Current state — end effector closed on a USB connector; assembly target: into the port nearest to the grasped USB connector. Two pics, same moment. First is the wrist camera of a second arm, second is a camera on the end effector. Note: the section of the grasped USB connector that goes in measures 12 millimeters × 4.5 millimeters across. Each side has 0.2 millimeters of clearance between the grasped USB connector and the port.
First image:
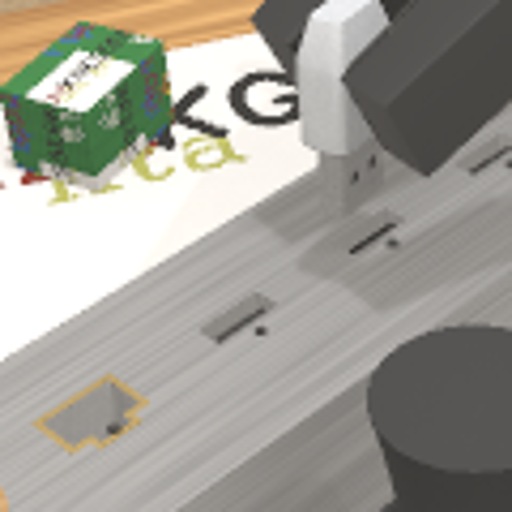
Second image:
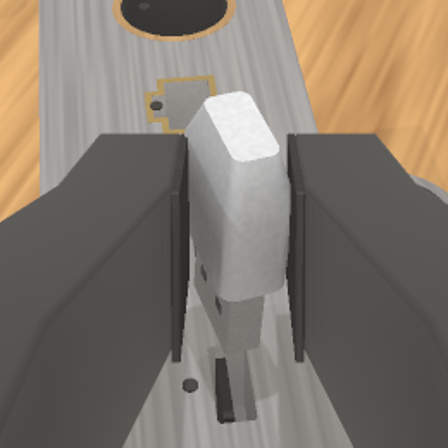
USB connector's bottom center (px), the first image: (352, 199)
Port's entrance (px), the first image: (369, 231)
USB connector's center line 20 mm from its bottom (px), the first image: (347, 81)
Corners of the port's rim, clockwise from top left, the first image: (330, 242), (384, 207), (406, 219), (352, 255)
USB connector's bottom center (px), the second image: (225, 315)
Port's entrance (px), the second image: (231, 382)
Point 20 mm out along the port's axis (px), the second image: (231, 266)
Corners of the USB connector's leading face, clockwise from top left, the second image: (193, 284), (226, 276), (260, 348), (225, 357)
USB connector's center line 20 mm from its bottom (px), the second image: (235, 201)
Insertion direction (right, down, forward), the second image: [0.00, 0.84, 0.55]
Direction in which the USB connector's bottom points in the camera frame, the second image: [-0.06, 0.80, 0.59]
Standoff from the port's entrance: 8.2 mm
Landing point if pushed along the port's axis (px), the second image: (226, 361)
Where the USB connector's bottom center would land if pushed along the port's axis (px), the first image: (355, 242)
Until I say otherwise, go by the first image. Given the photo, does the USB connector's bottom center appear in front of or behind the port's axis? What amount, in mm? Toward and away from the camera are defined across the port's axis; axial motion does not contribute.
2.6 mm in front
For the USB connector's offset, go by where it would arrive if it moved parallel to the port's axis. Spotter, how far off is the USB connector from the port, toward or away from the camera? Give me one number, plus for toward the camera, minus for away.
+2.6 mm
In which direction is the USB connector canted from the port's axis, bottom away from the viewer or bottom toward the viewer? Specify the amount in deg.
5° toward
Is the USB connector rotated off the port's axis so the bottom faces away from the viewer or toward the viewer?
Toward
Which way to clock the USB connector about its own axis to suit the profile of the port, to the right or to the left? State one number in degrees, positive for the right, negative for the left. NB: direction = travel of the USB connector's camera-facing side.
-14
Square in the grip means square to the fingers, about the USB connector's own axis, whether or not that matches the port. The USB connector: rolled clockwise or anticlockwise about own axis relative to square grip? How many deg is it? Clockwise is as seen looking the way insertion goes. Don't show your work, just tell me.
21° anticlockwise
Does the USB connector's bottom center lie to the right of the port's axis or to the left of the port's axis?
Left
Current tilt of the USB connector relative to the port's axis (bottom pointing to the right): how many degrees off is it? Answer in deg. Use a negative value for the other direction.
-1
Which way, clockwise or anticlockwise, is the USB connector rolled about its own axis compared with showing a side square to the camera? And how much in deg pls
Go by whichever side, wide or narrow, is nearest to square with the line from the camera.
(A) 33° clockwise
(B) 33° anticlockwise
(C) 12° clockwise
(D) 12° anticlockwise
A
